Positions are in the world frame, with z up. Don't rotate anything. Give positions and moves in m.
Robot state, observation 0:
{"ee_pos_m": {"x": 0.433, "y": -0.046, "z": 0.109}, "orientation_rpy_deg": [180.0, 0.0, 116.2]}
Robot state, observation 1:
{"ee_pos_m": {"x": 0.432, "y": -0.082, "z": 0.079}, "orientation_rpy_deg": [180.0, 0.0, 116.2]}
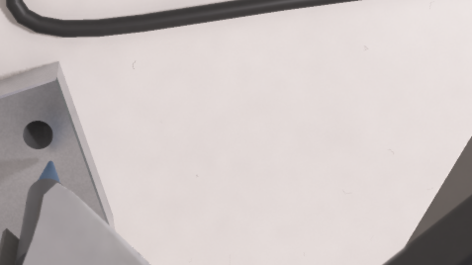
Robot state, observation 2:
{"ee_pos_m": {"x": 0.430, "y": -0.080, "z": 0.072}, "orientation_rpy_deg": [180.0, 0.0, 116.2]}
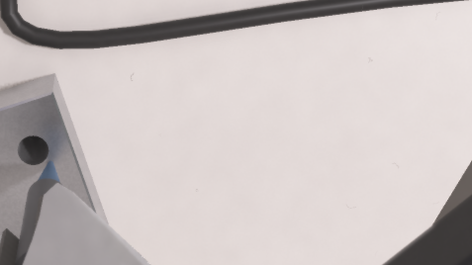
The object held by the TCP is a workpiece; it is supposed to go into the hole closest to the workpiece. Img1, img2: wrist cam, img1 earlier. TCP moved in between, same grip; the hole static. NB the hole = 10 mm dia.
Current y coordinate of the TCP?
-0.080 m
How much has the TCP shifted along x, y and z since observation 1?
{"x": -0.002, "y": 0.002, "z": -0.007}
